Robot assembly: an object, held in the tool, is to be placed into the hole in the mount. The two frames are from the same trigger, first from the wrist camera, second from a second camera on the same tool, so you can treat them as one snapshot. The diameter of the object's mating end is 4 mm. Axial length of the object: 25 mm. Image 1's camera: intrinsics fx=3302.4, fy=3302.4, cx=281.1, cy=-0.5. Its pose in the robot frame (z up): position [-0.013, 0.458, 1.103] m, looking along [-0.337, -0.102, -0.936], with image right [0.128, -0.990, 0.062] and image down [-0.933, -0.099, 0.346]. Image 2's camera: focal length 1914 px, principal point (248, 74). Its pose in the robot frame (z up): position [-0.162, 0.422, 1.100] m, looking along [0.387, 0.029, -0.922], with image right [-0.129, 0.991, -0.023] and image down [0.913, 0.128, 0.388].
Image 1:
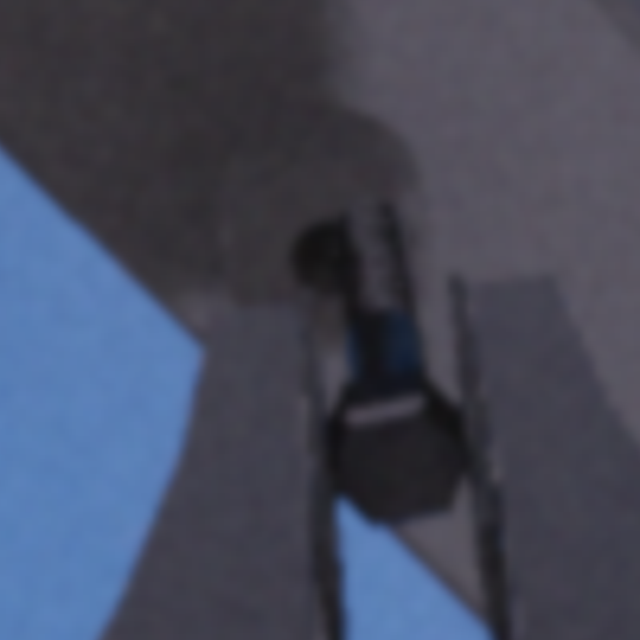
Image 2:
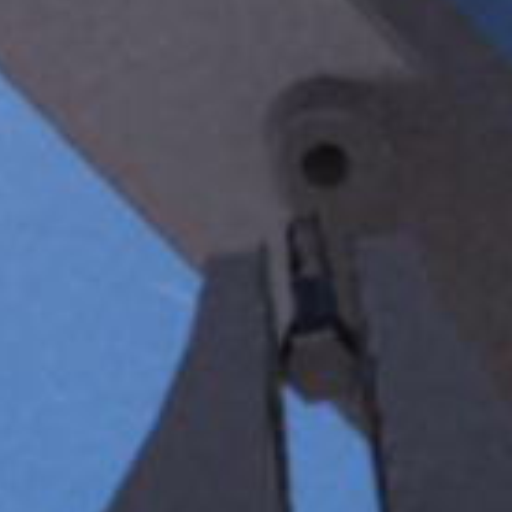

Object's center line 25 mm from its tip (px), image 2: (321, 369)
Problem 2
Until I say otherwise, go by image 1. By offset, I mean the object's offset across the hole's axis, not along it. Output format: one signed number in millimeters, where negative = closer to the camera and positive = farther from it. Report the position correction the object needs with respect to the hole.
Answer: 3.6
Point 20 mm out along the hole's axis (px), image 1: (362, 432)
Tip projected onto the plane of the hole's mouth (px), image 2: (306, 204)
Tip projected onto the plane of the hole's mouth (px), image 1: (364, 191)
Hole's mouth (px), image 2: (325, 166)
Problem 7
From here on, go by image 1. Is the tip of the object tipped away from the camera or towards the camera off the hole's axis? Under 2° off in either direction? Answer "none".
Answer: none
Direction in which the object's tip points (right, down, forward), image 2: [-0.02, -0.37, 0.93]
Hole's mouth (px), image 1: (331, 259)
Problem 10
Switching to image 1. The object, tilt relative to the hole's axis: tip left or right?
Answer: Right
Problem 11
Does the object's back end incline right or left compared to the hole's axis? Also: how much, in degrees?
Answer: Left, 3°
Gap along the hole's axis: 5.0 mm
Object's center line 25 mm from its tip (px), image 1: (398, 467)
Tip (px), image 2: (306, 229)
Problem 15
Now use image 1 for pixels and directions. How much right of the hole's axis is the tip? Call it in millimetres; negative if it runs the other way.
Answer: 2.5
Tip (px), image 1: (373, 229)
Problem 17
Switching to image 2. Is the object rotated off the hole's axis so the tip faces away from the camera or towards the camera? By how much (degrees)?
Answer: Away, 1°
